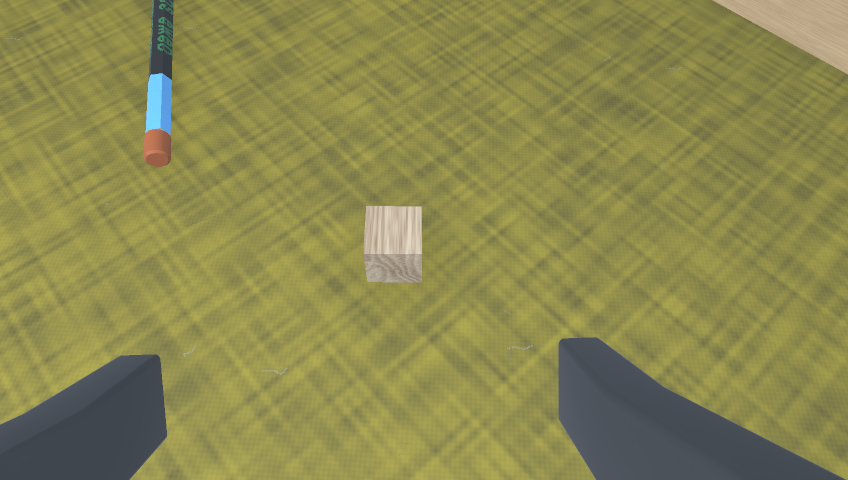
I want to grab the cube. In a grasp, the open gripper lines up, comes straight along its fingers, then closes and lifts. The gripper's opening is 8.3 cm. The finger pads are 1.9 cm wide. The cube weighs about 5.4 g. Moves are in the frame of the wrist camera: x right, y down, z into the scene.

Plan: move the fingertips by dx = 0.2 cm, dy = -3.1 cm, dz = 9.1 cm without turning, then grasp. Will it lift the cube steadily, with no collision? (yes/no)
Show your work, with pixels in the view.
Open fingertips: [279, 246] and [507, 238]
Their height above the table: 1.7 cm
Way in: clear.
The fingers overlap it by 0.8 cm from their tips.
Width at the pads: 2.0 cm
Once gripped, the pads press on it head-on.
Weight: about 5.4 g
Center of mass: [394, 244]
The pads can hold that.
Answer: yes
